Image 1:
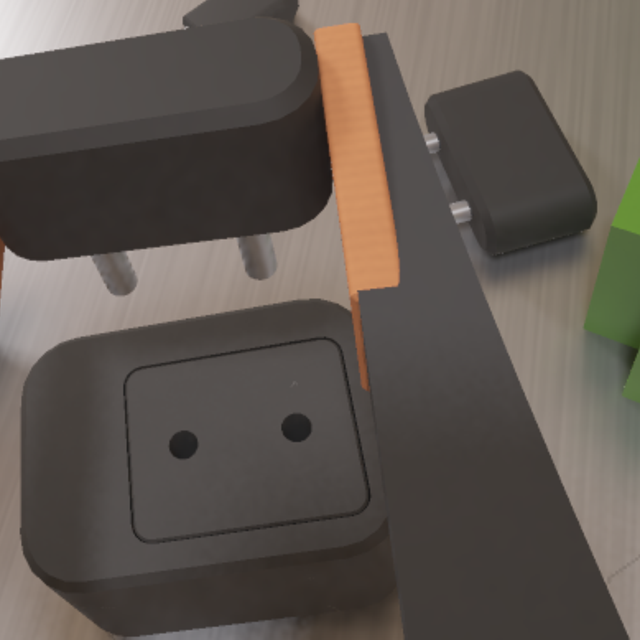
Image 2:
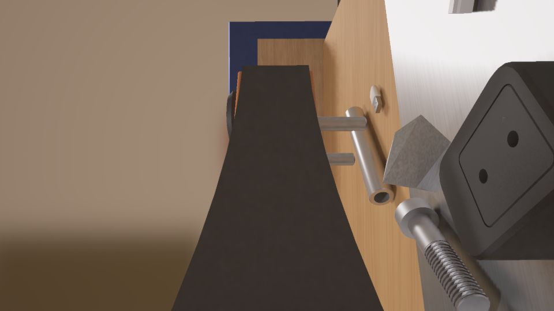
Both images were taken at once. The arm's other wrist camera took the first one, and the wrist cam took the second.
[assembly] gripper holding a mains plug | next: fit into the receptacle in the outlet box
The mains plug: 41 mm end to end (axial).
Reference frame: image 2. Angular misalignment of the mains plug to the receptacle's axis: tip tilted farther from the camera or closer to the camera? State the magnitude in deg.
0 degrees

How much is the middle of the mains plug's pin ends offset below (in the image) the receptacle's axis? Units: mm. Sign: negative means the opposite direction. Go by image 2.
-5

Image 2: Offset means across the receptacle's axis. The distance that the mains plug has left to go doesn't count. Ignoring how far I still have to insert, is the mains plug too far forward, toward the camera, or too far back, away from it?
It's too far back.

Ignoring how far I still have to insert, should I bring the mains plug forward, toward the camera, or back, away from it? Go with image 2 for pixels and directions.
I should bring it forward.

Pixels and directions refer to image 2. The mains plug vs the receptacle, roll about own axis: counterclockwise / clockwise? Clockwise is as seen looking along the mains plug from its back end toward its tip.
Clockwise
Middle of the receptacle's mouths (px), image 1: [239, 436]
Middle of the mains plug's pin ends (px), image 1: [191, 275]
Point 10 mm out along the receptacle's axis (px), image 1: [229, 413]
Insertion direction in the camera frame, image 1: [0.22, 0.56, 0.80]
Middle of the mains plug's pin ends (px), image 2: [359, 142]
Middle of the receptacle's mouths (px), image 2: [496, 158]
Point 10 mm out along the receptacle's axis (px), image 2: [465, 159]
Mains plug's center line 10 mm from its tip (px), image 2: [328, 142]
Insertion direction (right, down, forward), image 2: [1.00, -0.01, 0.00]
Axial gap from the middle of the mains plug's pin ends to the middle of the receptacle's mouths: 42 mm
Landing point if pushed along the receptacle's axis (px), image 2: [490, 141]
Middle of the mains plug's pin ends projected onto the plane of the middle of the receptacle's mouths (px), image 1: [239, 399]

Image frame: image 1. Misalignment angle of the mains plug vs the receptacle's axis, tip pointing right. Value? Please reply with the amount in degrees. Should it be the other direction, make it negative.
0
